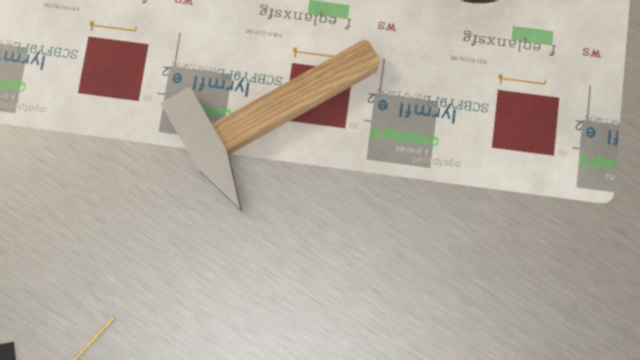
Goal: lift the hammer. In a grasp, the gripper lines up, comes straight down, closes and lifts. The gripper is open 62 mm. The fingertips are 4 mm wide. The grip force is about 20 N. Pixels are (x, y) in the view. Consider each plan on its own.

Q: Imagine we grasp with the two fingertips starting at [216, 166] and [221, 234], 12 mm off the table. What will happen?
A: A finger hits the hammer on the way in.

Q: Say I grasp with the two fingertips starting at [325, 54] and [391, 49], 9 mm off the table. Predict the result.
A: It slips out as the fingers close.
